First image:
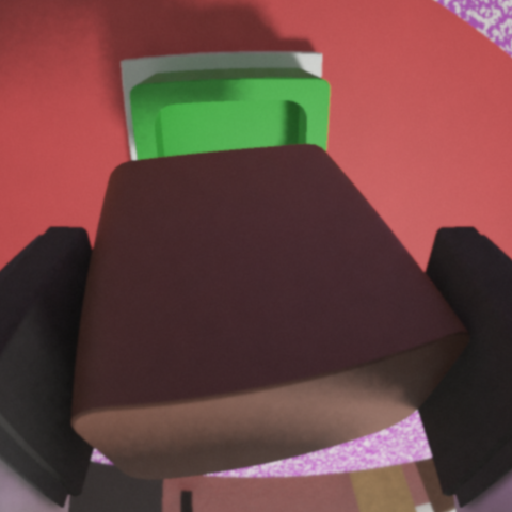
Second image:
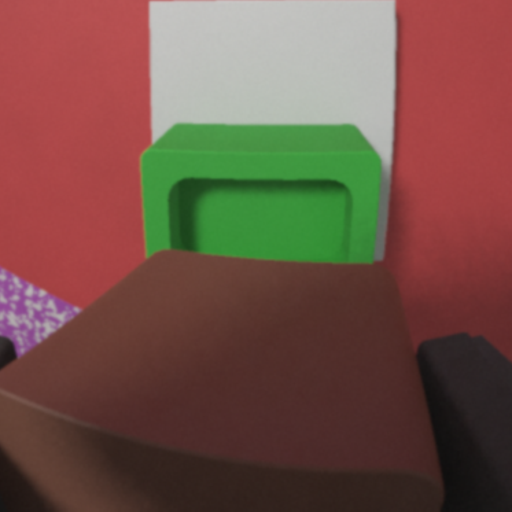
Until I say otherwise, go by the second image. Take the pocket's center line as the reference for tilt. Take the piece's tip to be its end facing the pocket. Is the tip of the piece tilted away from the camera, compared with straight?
Yes

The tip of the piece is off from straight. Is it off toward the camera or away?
away

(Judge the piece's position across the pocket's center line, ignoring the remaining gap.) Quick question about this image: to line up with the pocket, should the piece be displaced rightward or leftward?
It should be displaced leftward.

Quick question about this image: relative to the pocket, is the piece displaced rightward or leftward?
It's displaced rightward.

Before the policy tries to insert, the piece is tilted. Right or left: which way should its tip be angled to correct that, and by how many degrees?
Left, 8 degrees

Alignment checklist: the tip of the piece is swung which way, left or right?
right
